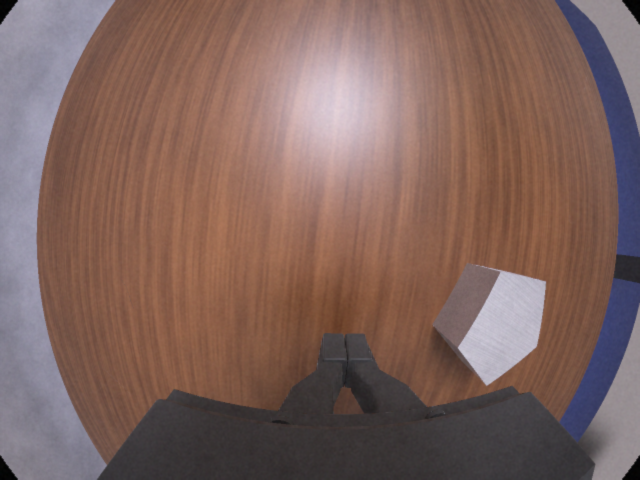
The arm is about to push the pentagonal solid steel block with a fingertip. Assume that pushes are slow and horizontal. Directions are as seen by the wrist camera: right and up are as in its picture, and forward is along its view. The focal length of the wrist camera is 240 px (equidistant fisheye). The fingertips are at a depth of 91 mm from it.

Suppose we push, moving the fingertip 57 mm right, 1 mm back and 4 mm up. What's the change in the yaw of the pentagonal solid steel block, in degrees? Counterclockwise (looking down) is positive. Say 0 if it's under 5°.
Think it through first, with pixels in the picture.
The push goes from (342, 347) to (467, 327).
In the picture, it goes mostly right.
The center of mass is at (494, 320).
The push's line passes through the center of mass.
Pushing right, through the center of mass, slides it with almost no turn.
Answer: 0

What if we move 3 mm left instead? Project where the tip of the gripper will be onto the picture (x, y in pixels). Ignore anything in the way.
(335, 347)

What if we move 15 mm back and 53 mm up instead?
(349, 212)
